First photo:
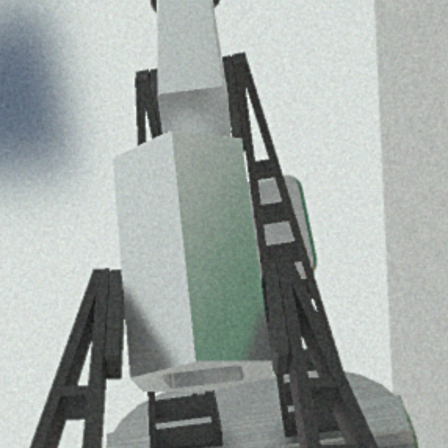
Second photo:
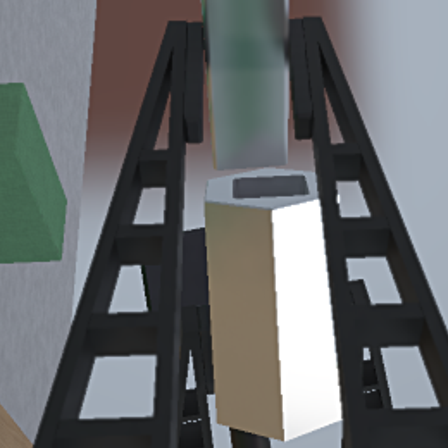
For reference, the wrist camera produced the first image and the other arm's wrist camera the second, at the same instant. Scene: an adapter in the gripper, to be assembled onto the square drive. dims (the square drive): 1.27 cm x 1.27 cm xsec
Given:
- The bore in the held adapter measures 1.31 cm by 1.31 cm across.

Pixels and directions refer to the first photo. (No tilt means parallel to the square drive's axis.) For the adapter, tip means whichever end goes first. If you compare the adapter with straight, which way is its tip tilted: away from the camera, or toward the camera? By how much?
Toward the camera, 33 degrees

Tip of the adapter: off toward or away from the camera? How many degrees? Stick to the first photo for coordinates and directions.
Toward, 33°

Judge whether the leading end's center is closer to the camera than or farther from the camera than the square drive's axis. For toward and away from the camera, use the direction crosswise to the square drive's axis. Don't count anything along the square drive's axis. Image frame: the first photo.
farther

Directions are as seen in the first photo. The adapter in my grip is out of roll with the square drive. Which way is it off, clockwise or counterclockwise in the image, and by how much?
Counterclockwise, by 3°.

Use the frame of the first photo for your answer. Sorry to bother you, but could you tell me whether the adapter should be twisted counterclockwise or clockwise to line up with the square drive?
Clockwise

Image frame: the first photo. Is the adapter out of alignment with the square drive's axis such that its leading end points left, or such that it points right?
left

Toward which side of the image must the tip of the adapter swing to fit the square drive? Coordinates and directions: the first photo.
Right

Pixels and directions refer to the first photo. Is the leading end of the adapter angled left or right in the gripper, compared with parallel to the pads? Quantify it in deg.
4 degrees left

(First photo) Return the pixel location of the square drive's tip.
(195, 121)

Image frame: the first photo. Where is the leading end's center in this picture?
(181, 163)

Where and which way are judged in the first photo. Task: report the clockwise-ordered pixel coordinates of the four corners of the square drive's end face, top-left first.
(156, 94), (226, 85), (232, 147), (165, 155)

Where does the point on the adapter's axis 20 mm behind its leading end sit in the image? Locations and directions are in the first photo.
(192, 266)

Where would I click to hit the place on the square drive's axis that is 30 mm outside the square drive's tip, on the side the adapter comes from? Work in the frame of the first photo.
(203, 212)

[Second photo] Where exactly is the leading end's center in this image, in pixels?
(269, 186)

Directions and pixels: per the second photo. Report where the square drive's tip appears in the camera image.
(248, 140)

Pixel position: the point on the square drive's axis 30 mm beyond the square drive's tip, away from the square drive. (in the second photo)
(251, 248)

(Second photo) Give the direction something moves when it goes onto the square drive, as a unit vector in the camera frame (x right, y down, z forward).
[-0.03, -0.78, -0.63]

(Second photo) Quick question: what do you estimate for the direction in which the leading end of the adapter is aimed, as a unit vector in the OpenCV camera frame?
[-0.05, -0.99, -0.11]

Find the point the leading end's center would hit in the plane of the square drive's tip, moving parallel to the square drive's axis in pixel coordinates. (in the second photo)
(269, 157)

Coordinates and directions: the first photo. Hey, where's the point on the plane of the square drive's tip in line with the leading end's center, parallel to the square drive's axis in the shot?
(180, 143)

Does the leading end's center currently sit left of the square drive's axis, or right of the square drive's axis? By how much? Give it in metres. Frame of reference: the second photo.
0.004 m right

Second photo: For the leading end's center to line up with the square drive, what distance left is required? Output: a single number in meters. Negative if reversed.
+0.004

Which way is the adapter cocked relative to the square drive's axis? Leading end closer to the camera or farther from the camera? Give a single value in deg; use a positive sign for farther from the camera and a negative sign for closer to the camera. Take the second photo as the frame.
+33
